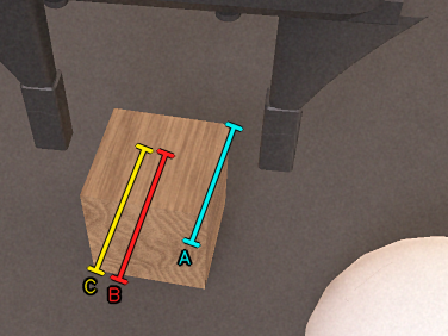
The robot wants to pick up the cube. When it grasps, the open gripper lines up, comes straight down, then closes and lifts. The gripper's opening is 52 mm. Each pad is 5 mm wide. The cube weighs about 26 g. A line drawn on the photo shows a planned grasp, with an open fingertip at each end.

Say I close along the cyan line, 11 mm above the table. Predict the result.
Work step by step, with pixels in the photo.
Open fingertips: (191, 242) and (234, 126)
Way in: a finger hits the cube at (180, 188).
Answer: A finger hits the cube on the way in.
